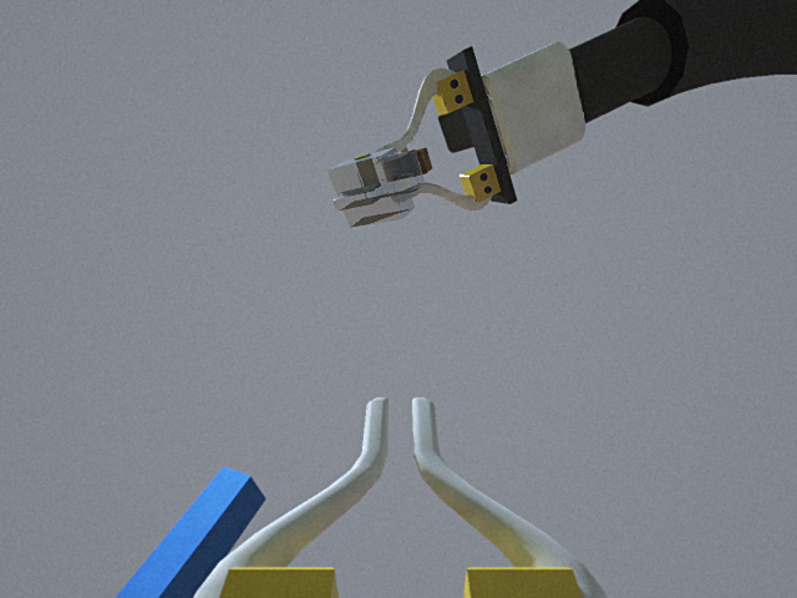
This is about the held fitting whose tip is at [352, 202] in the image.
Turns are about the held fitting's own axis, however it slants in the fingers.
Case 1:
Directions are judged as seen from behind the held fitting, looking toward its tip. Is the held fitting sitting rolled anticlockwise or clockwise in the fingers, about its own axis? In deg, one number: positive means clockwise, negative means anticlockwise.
-4.9
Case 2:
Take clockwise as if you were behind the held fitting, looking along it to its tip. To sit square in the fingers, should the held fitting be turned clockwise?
Yes
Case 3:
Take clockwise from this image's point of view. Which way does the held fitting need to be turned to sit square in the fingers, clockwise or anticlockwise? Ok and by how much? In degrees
4.9° anticlockwise
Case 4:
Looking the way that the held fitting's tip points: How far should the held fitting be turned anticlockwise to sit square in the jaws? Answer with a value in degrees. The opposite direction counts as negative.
-4.9
